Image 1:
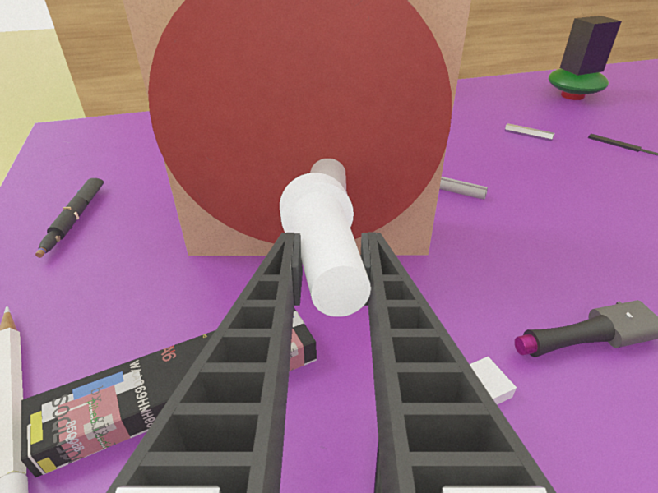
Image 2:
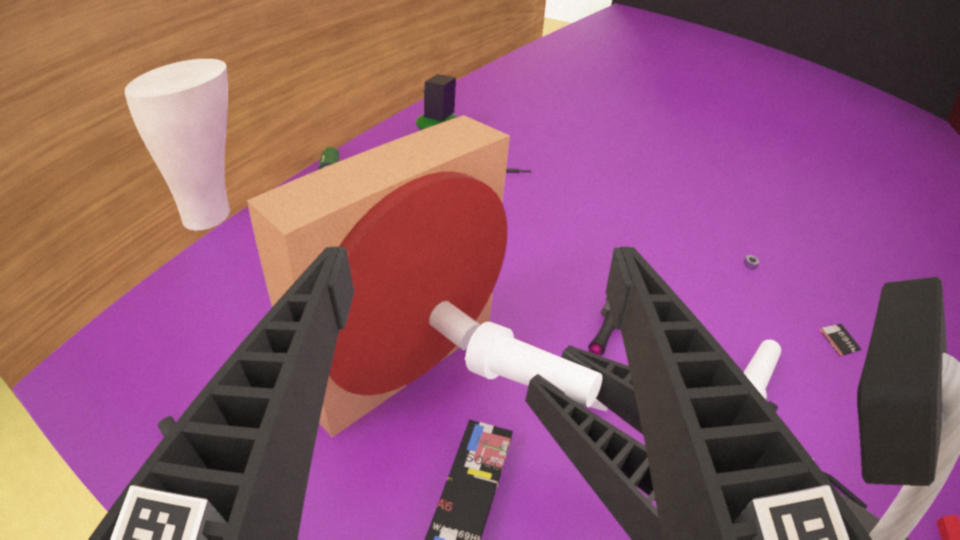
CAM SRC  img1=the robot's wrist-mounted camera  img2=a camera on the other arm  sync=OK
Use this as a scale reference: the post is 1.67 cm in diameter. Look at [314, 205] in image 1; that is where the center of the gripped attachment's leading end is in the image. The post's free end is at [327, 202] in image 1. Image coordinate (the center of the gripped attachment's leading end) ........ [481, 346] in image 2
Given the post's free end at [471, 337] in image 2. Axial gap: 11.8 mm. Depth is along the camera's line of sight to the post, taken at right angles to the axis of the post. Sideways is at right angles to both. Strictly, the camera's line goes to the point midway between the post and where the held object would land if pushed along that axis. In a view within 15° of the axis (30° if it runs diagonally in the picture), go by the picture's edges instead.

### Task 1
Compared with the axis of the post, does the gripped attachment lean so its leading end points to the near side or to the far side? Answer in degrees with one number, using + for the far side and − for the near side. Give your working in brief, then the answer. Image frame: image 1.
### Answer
Leading end at [314, 205]
50 mm back along its center line: [333, 266]
If it were straight, that would be at [309, 291]
The difference has a component of 22.8 px to the near side
At about 2.37 px/mm, that's 22.8 / 2.37 = 9.6 mm
Its rear end leans asin(9.6 / 50) = 11° that way, so its leading end points to the far side
=> 11
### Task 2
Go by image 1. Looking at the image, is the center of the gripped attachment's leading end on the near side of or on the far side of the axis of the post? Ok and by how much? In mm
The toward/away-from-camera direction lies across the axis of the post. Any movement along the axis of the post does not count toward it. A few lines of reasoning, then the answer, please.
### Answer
Image 1: leading end at [314, 205], post at [327, 202]
Image 2: leading end at [481, 346], post at [471, 337]
Let g be the gap along the axis, d the offset away from image 1's camera, and s the offset to the right in image 1
s ≈ -5.6 mm
In image 1 it looks 1.4 mm out along the axis: 0.54 g + 0.84 d + 0.02 s = 1.4
In image 2 it looks 7.0 mm out along the axis: 0.9 g + 0.35 d + 0.27 s = 7.0
Solving: g = 11.7 mm, d = -5.7 mm
=> 5.7 mm to the near side
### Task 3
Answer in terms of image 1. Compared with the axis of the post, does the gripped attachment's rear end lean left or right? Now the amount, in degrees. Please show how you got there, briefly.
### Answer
Leading end at [314, 205]
50 mm back along its center line: [333, 266]
If it were straight, that would be at [309, 291]
The difference has a component of 22.5 px right
At about 3.19 px/mm, that's 22.5 / 3.19 = 7.1 mm
Its rear end leans asin(7.1 / 50) = 8° that way, so its leading end points left
=> 8° right
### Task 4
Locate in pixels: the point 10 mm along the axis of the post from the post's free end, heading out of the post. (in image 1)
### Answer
[327, 215]
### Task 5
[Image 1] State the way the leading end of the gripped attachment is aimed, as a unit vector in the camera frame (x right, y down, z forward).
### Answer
[-0.15, -0.46, 0.87]
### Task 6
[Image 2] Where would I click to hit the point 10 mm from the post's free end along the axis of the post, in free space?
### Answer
[484, 347]
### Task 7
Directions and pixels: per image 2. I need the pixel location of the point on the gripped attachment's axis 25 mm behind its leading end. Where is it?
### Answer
[522, 362]
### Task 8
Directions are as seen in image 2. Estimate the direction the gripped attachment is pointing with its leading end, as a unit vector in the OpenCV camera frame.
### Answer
[-0.82, -0.26, 0.51]
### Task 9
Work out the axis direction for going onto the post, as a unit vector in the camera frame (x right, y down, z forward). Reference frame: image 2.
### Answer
[-0.73, -0.48, 0.50]
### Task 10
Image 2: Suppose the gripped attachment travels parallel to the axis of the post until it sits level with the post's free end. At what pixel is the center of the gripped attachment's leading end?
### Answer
[464, 334]
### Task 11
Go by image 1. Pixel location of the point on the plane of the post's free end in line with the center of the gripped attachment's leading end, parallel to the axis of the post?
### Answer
[315, 190]
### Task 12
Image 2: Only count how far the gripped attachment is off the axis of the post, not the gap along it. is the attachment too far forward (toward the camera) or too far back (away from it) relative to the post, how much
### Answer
too far forward, 7.9 mm
